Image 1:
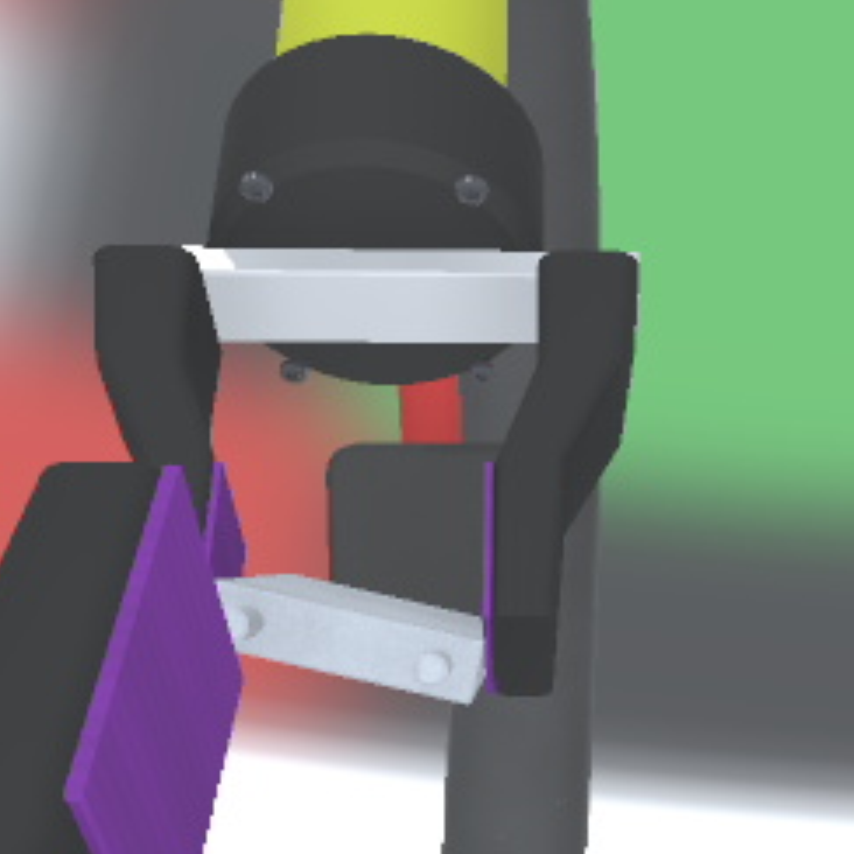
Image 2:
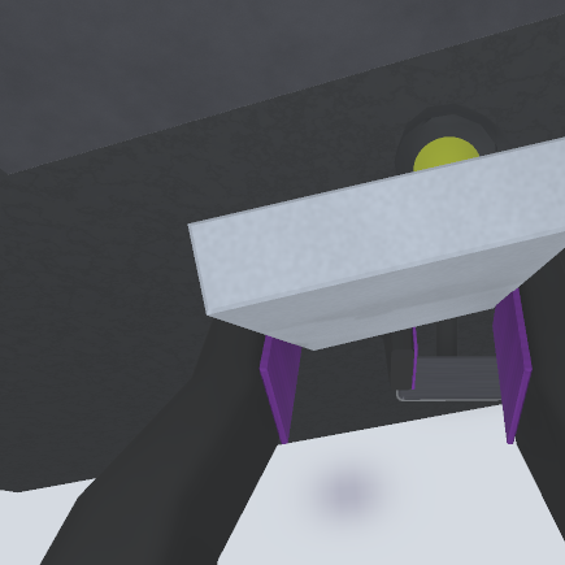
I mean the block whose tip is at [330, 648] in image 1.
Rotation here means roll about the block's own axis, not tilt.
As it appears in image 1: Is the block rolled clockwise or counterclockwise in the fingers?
Clockwise
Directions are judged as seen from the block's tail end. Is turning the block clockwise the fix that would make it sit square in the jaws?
Yes
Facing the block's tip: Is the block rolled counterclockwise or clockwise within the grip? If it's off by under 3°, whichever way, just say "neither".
Clockwise
